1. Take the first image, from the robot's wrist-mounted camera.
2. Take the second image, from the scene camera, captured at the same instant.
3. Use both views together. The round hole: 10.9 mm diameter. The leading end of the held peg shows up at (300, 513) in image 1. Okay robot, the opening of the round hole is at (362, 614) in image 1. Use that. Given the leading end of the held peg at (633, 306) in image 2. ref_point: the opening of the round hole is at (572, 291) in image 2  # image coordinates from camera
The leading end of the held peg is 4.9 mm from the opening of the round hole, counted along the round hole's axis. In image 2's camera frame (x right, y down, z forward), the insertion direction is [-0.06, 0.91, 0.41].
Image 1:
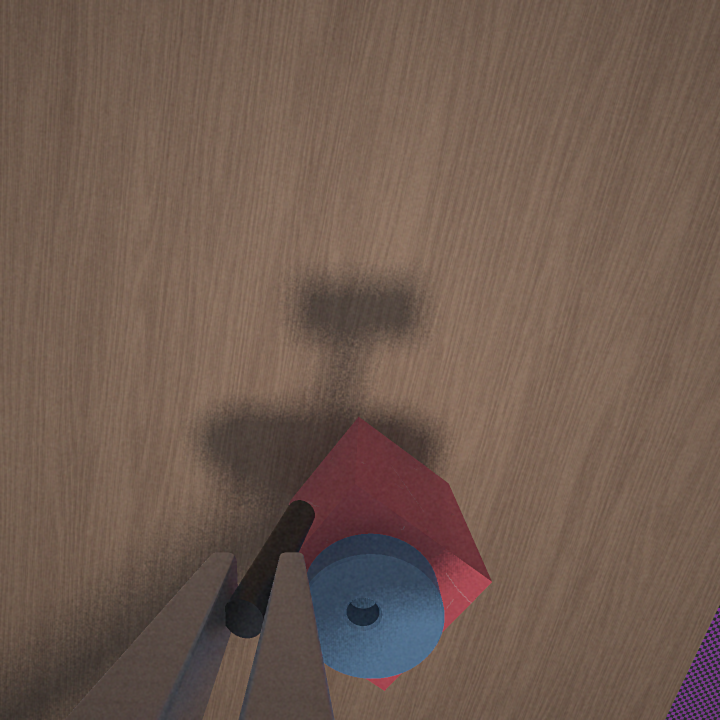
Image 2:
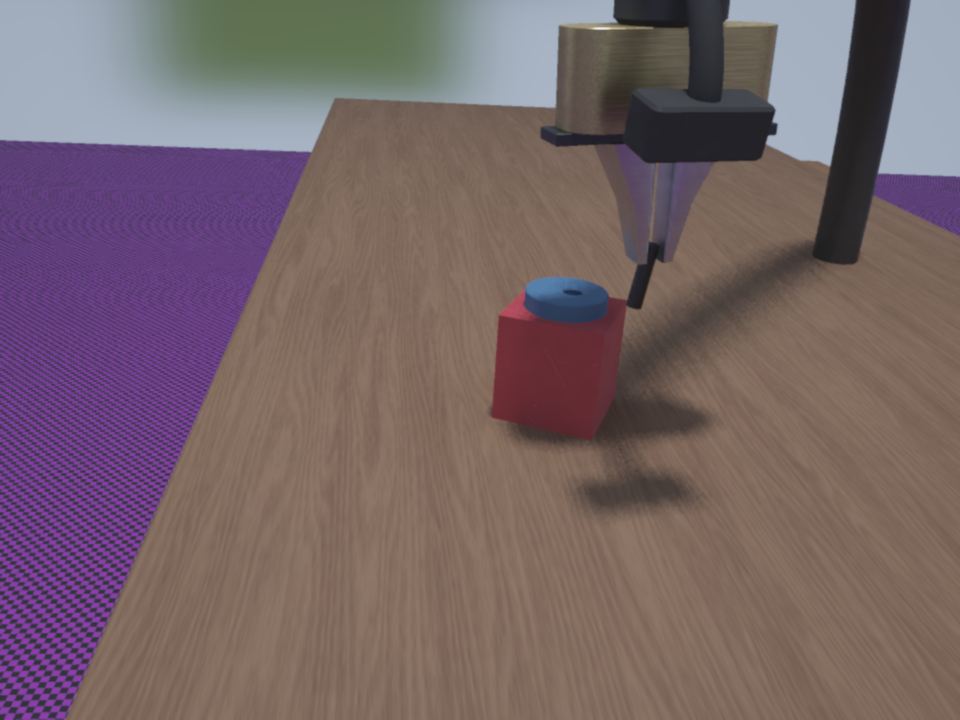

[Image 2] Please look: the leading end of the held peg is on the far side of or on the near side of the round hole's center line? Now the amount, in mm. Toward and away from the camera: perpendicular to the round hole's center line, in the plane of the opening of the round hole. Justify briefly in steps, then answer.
Image 2: leading end at (633, 306), round hole at (572, 291)
Image 1: leading end at (300, 513), round hole at (362, 614)
Let g be the gap along the axis, d the offset away from image 2's camera, and s the offset to the right in image 2
s ≈ 34.1 mm
In image 2 it looks -4.7 mm out along the axis: 0.94 g + 0.33 d - 0.01 s = -4.7
In image 1 it looks -18.3 mm across the axis (right is positive): -0.45 d - 0.89 s = -18.3
Solving: g = 4.8 mm, d = -26.8 mm
Final answer: Near side, 26.8 mm

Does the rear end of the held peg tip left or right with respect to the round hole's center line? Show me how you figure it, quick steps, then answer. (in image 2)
Leading end at (633, 306)
30 mm back along its center line: (649, 253)
If it were straight, that would be at (641, 252)
The difference has a component of 8.0 px right
At about 1.94 px/mm, that's 8.0 / 1.94 = 4.1 mm
Its rear end leans asin(4.1 / 30) = 8° that way, so its leading end points left
Final answer: Right

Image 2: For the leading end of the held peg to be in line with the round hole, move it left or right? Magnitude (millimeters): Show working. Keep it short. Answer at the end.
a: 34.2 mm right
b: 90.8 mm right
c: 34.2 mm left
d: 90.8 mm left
Leading end at (633, 306), round hole at (572, 291)
Gap along the axis ≈ 4.9 mm
Pushed straight in, it lands at (632, 314)
Its miss has a component of 61.9 px right
Scale that way ≈ 1.81 px/mm
Offset = 61.9 / 1.81 = 34.2 mm
Final answer: c

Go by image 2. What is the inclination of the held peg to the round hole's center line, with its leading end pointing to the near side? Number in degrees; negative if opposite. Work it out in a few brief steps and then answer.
If it were straight, the held peg would be seen about 70° from end-on
It's seen about 73° from end-on
Its rear end leans 73 - 70 = 3° to the far side, so its leading end points to the near side
Final answer: 3
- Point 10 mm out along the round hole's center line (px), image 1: (362, 644)
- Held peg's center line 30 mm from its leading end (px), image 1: (255, 596)
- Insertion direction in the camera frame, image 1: [0.01, -0.19, 0.98]
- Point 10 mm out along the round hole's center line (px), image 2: (574, 274)
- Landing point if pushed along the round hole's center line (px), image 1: (303, 503)

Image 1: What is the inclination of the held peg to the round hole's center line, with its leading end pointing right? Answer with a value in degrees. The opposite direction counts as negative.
8

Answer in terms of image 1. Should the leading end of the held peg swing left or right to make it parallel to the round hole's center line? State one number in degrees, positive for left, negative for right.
8

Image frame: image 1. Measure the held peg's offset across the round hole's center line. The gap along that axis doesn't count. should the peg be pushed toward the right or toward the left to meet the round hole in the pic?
toward the right

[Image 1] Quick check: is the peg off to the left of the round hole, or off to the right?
It's off to the left.
